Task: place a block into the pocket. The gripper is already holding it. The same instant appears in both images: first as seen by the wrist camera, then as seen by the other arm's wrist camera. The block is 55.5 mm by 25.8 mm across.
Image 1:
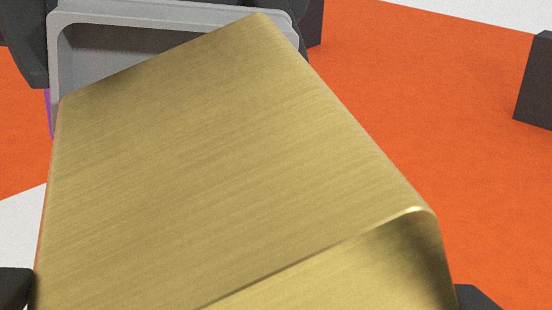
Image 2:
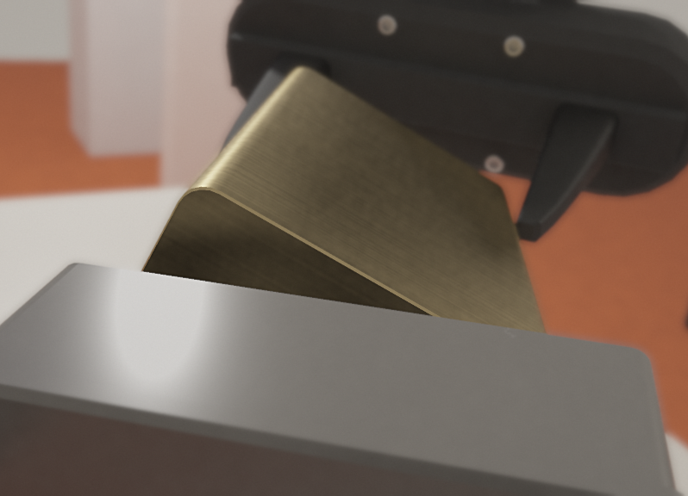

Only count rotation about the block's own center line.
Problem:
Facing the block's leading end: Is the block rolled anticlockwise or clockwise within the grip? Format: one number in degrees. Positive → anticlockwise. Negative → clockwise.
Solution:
-24
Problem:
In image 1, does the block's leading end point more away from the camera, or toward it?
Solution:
Away
